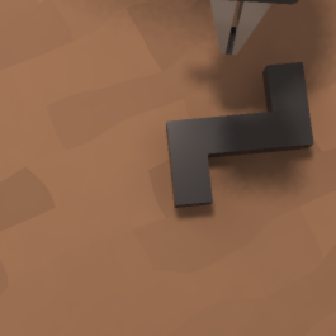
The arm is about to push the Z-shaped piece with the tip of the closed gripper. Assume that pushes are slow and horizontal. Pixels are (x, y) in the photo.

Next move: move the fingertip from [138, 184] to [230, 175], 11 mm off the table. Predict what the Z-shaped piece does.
It slides, and turns counterclockwise by about 15° (seen from above).

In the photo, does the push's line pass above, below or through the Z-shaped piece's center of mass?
Below it

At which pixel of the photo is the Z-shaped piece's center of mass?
[238, 135]

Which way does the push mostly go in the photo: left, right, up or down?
right
